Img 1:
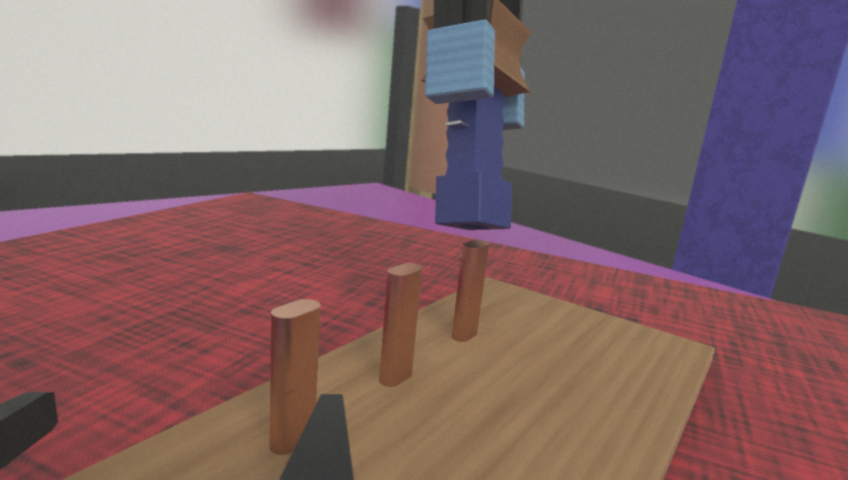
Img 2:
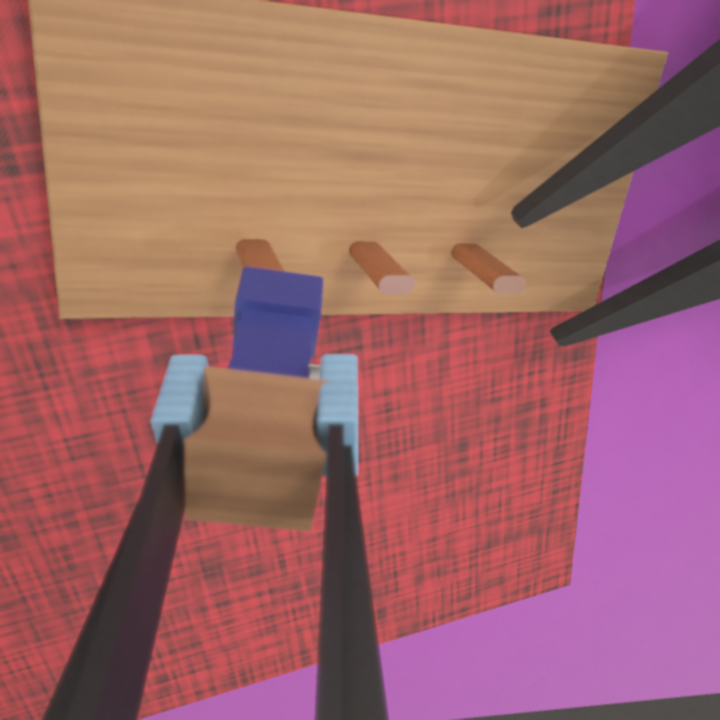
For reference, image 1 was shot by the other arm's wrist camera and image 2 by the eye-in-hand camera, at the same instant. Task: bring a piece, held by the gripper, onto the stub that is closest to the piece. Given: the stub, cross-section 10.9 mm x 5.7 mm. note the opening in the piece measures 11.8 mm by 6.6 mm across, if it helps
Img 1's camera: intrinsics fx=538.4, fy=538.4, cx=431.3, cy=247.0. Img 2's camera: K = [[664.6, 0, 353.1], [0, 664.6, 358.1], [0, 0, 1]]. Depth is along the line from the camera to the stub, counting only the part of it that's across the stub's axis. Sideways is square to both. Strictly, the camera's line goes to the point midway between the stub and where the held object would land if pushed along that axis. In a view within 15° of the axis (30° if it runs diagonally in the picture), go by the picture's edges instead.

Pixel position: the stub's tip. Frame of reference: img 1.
(476, 243)

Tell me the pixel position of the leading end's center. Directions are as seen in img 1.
(473, 226)

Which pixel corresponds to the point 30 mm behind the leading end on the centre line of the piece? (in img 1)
(475, 129)

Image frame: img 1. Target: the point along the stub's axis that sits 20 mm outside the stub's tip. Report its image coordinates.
(484, 179)

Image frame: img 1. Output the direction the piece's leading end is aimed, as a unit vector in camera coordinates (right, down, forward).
[-0.03, 1.00, -0.06]

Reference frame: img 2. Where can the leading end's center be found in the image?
(281, 295)

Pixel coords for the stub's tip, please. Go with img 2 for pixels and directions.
(271, 285)

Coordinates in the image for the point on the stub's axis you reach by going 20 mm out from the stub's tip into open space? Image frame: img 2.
(285, 315)

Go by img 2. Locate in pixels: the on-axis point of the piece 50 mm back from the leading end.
(259, 438)

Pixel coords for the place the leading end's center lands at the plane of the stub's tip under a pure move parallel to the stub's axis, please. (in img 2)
(277, 287)

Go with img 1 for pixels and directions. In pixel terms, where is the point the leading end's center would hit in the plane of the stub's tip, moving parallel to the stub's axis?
(471, 244)

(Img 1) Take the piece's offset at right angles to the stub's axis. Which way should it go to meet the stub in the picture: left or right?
Right

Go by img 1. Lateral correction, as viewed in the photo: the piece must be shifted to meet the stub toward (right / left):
Right

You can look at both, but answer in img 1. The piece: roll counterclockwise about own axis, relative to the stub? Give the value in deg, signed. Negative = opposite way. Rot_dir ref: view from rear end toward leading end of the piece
-1

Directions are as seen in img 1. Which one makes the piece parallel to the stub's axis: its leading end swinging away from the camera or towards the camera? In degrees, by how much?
Away, 20°

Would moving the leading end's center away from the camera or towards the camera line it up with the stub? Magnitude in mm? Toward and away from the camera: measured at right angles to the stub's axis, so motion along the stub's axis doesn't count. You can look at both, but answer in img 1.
Away, 1 mm

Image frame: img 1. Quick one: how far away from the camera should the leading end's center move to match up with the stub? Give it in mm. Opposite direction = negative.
1

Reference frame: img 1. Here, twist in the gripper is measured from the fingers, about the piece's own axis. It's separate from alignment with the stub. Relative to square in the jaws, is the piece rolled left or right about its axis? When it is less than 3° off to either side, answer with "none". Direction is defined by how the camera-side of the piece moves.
Left

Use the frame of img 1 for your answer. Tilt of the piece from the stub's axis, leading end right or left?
Right

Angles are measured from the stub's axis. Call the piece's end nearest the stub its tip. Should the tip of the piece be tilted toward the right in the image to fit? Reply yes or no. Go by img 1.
no
